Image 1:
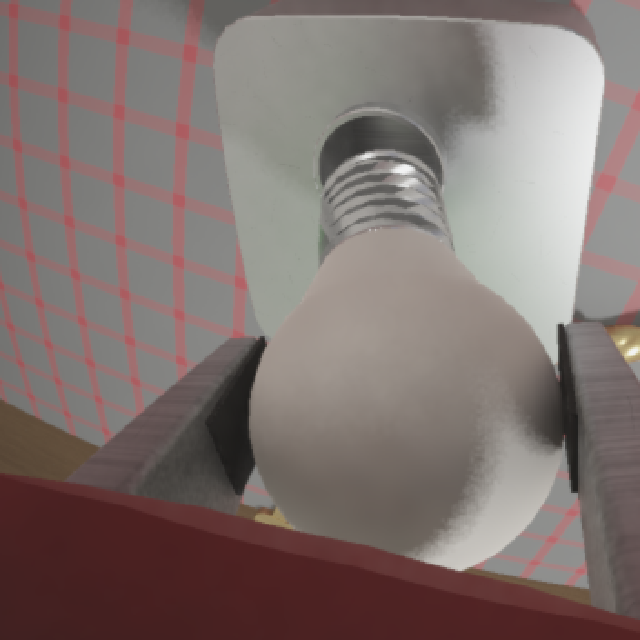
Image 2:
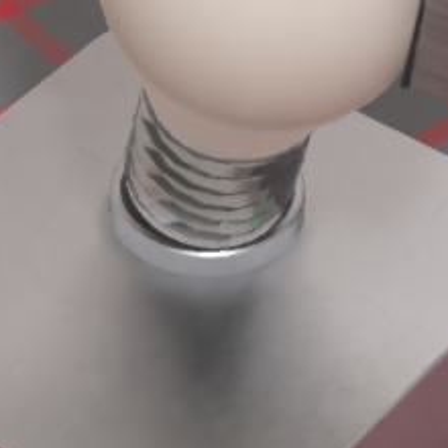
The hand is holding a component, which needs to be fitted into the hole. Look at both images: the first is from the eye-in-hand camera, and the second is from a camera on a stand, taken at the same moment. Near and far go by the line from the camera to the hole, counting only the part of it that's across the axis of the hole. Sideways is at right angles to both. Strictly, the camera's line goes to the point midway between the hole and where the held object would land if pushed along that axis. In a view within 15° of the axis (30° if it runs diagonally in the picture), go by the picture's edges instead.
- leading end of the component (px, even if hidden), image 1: (381, 198)
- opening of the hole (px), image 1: (376, 174)
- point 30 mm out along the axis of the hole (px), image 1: (334, 248)
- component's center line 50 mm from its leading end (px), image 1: (403, 395)
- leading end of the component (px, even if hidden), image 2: (207, 177)
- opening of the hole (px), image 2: (207, 187)
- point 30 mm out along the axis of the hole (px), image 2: (210, 29)
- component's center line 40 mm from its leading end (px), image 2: (251, 23)
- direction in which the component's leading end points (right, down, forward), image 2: [-0.12, 0.41, 0.90]
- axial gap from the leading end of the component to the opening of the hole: 5.3 mm
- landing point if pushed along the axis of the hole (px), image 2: (206, 204)
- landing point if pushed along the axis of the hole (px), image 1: (387, 187)

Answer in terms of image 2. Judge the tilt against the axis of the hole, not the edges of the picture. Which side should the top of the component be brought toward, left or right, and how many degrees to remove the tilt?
Left, 8.0°

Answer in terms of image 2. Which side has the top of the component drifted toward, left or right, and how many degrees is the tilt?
Right, 8.0°

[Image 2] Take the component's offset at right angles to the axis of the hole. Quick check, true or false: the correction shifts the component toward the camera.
False

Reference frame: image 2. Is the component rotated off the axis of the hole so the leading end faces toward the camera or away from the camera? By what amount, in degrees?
away, 16.9 degrees

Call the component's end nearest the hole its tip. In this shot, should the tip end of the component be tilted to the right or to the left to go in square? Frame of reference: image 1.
It should be tilted to the right.
